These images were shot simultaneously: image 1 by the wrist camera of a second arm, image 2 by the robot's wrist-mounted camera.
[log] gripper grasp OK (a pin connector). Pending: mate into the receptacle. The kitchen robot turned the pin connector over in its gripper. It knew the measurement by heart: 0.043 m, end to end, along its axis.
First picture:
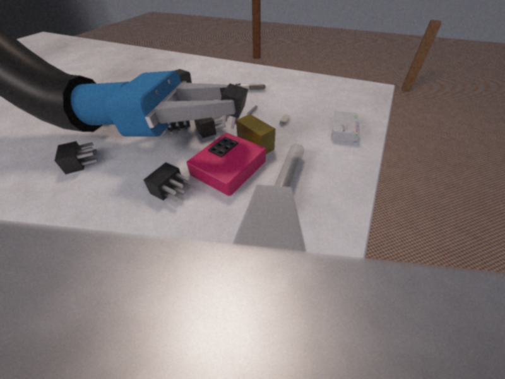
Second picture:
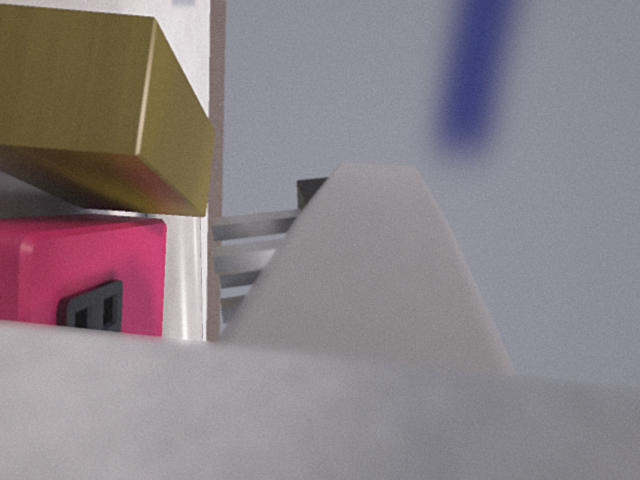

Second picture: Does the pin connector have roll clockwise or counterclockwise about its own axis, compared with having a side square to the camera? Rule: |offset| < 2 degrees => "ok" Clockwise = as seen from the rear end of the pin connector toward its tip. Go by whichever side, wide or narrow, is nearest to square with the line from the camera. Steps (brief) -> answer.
Across its tip, its midline runs from x=211, y=236 to x=228, y=343
Square to the camera, that would run from x=213, y=228 to x=229, y=359
So it's rolled about 35° counterclockwise
So: counterclockwise
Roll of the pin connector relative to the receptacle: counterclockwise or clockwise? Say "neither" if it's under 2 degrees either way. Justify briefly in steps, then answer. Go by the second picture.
Across its tip, its midline runs from x=211, y=236 to x=228, y=343
Matched to the receptacle, that would run from x=212, y=228 to x=229, y=356
So it's rolled about 25° counterclockwise
So: counterclockwise
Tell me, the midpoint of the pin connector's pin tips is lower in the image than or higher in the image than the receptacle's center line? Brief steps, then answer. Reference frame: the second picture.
Tip at x=220, y=293, receptacle at x=96, y=373
Gap along the axis ≈ 25.7 mm
Pushed straight in, it lands at x=97, y=284
Its miss has a component of 88.7 px toward the top of the picture
Scale that way ≈ 4.87 px/mm
Offset = 88.7 / 4.87 = 18.2 mm
So: higher
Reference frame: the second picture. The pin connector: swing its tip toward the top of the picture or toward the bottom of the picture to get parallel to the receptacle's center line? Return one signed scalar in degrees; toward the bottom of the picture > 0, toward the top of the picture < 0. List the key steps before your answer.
Tip at x=220, y=293
10 mm back along its center line: x=268, y=286
If it were straight, that would be at x=268, y=296
The difference has a component of 10.6 px toward the top of the picture
At about 4.72 px/mm, that's 10.6 / 4.72 = 2.2 mm
Its rear end leans asin(2.2 / 10) = 13° that way, so its tip points toward the bottom of the picture
So: -13
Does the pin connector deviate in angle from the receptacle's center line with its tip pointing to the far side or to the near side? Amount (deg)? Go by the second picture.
near side, 7 degrees
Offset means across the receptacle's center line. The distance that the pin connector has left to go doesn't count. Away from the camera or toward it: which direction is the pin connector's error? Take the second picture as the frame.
Toward the camera.
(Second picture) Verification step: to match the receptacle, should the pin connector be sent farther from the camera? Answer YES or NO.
YES
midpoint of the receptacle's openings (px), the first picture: x=223, y=145
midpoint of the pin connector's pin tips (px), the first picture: x=230, y=122
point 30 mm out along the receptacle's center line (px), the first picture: x=220, y=126
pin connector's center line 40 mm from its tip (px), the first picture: x=235, y=93
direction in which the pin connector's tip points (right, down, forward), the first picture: [-0.22, 0.70, 0.68]
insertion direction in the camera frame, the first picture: [0.03, 0.68, 0.73]
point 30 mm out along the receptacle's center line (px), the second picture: x=237, y=382
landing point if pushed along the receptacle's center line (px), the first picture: x=231, y=138
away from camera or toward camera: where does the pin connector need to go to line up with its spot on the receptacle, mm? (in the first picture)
toward camera, 14.5 mm
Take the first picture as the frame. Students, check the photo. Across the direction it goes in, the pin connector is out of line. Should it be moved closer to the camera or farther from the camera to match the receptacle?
Closer
